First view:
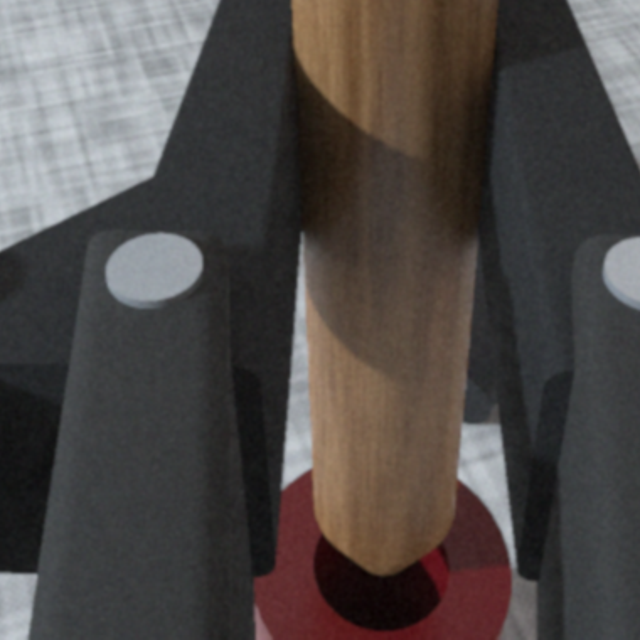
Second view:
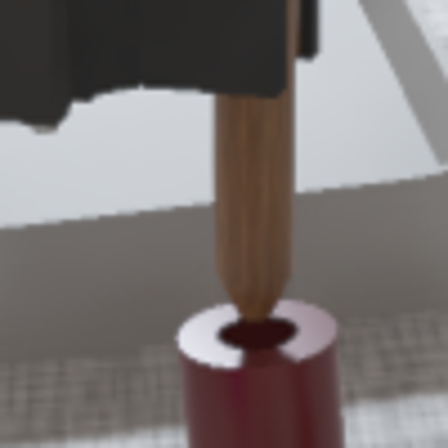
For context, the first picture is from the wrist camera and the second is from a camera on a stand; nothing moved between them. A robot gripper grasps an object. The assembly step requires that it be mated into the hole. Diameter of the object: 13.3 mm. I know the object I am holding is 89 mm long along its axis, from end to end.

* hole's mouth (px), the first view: (381, 564)
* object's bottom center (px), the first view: (383, 549)
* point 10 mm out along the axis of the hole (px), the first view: (387, 511)
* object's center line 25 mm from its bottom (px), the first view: (386, 380)
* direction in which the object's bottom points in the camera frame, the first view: [0.01, 0.79, 0.61]
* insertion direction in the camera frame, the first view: [-0.03, 0.75, 0.66]
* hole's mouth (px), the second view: (257, 332)
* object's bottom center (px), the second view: (254, 313)
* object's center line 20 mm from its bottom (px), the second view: (255, 199)
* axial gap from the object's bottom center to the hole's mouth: 0.0034 m
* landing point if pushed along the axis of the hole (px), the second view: (256, 332)
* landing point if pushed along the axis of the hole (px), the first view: (381, 566)
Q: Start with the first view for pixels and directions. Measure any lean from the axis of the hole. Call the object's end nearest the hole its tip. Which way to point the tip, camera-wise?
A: Away from the camera.
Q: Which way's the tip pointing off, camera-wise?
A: Toward the camera.
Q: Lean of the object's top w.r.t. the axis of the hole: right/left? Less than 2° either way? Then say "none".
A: left
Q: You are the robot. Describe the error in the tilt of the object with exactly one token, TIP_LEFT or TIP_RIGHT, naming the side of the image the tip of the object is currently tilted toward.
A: TIP_RIGHT
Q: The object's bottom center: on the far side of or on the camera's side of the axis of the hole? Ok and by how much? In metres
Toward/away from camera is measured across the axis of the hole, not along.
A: 0.0002 m to the camera's side
